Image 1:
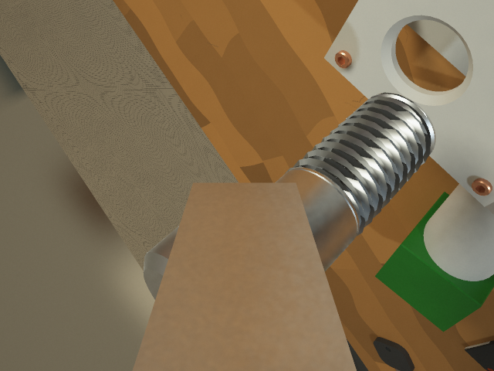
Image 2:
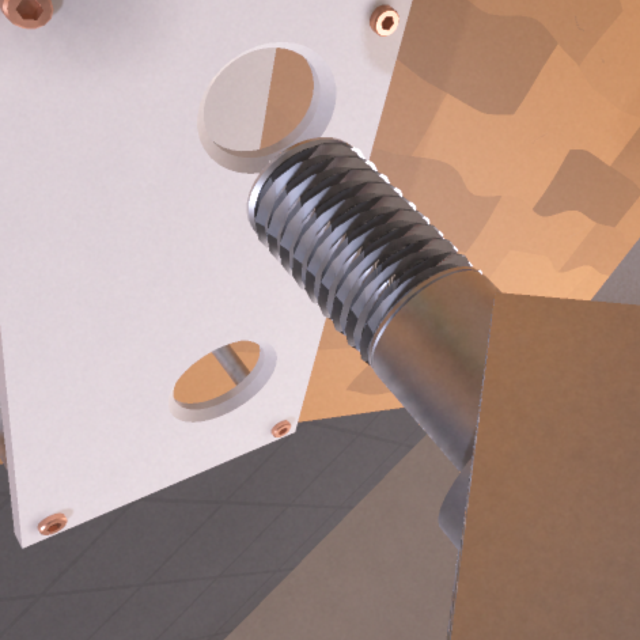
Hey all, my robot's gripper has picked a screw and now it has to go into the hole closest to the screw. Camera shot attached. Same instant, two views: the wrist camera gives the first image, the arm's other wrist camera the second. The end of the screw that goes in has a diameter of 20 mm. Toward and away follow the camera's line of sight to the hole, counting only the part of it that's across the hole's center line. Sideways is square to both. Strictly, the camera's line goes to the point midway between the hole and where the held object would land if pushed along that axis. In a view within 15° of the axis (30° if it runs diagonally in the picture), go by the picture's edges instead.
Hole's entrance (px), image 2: (271, 111)
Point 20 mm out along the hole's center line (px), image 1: (381, 101)
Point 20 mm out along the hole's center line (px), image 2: (337, 179)
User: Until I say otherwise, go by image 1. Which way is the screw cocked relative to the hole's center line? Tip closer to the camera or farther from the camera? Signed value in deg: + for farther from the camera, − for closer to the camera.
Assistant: 0
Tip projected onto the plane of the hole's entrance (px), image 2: (231, 111)
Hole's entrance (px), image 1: (423, 62)
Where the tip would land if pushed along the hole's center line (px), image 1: (443, 82)
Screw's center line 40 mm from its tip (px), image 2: (474, 370)
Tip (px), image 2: (305, 190)
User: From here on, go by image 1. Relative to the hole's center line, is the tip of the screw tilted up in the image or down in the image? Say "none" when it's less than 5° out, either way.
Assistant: none
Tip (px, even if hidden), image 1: (397, 127)
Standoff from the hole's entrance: 21.9 mm
